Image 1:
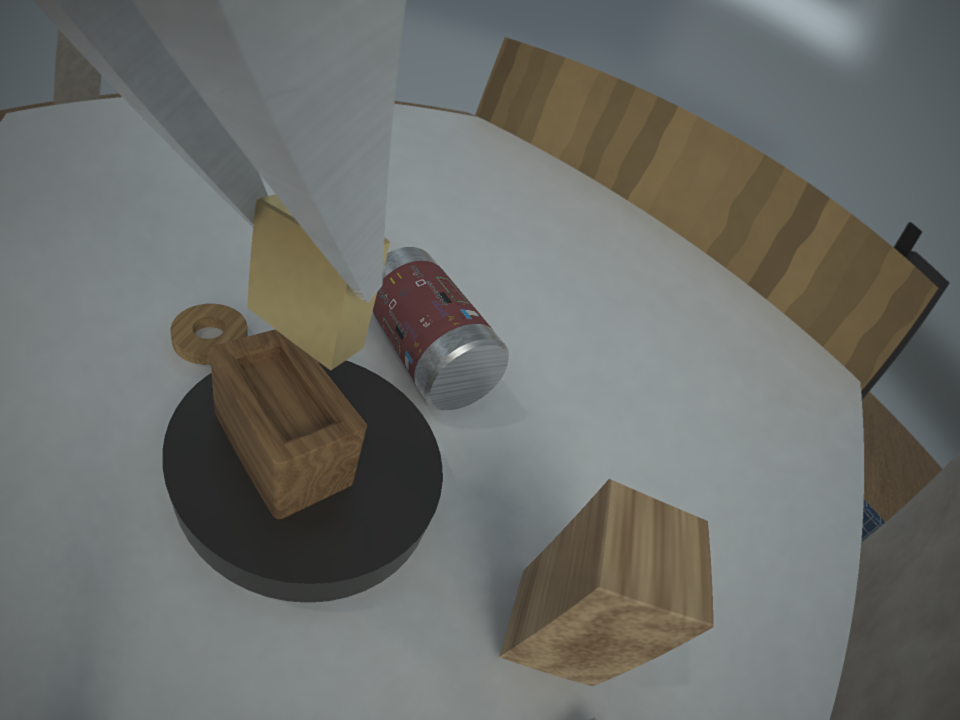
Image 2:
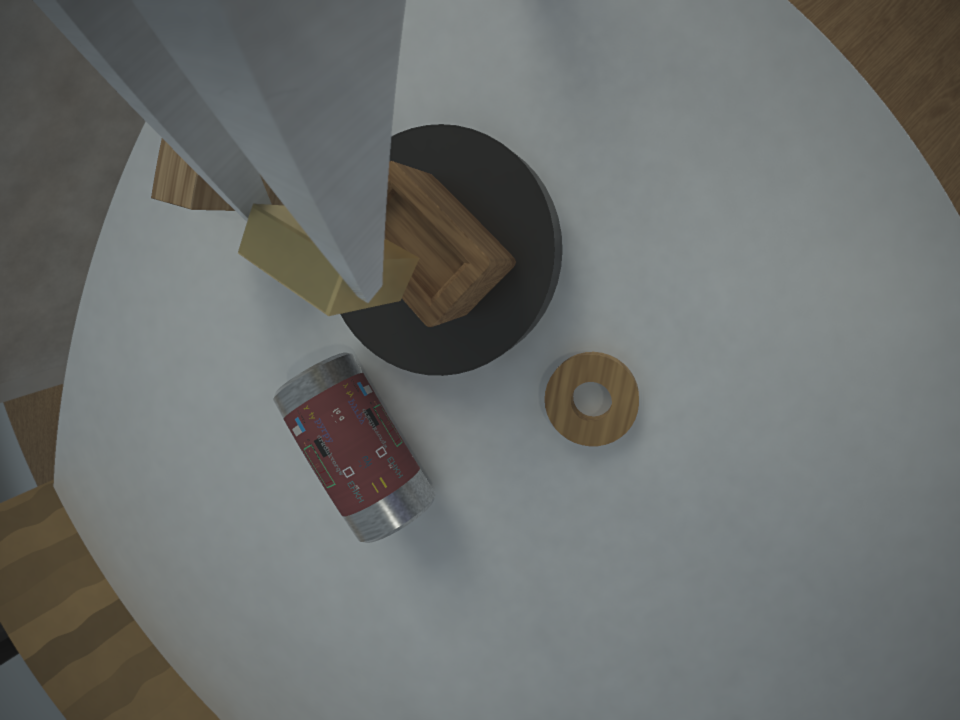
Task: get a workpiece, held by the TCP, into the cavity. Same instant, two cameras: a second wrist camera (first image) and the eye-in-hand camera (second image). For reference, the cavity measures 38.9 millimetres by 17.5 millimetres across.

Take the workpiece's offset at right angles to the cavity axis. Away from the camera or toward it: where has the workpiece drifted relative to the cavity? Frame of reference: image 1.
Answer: Away from it
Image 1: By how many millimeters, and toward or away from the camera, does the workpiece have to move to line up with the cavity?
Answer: 3 mm toward the camera.
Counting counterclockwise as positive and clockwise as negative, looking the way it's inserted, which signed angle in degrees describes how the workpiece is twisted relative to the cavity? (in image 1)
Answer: 17°
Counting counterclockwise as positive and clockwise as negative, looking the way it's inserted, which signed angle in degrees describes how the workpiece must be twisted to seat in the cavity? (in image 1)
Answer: -17°
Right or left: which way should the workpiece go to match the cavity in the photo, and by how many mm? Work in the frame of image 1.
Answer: Left, 5 mm
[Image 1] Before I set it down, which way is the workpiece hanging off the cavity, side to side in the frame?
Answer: Right
